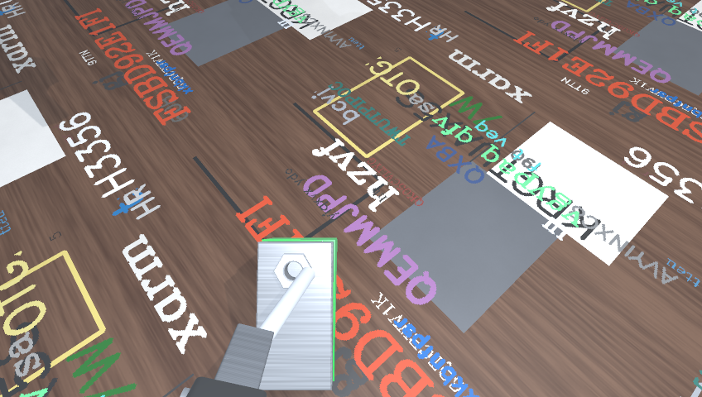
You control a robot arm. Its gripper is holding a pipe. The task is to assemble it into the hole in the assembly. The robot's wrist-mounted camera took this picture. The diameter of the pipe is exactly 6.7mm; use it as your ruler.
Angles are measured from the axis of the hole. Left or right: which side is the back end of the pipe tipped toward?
Left
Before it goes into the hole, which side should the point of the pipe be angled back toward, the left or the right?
It should be angled back toward the left.
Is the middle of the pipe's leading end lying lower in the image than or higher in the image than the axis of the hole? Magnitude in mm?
0.2 mm higher
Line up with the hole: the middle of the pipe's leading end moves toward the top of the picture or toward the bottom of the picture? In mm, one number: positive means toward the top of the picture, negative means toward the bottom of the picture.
-0.2
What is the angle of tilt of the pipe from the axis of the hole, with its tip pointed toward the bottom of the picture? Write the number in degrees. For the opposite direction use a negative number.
-22
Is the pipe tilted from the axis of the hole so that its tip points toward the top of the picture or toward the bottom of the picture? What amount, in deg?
22 degrees up
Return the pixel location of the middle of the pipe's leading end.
x=308, y=273
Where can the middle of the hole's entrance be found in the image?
x=293, y=271
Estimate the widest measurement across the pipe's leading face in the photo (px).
15
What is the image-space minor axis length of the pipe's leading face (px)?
12
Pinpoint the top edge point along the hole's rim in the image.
x=293, y=262
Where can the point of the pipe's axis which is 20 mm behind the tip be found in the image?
x=291, y=297
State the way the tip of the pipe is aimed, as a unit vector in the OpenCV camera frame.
[0.23, -0.31, 0.92]
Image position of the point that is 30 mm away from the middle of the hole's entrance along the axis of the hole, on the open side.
x=282, y=279
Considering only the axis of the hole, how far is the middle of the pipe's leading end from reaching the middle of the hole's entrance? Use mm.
Can't tell exactly from nearly end-on: probably 0 to 17 mm. A side view would settle it.
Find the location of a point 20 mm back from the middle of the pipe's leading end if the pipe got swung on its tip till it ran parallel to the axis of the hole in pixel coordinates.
x=303, y=279
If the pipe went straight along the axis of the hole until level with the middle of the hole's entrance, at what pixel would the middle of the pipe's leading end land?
x=310, y=270
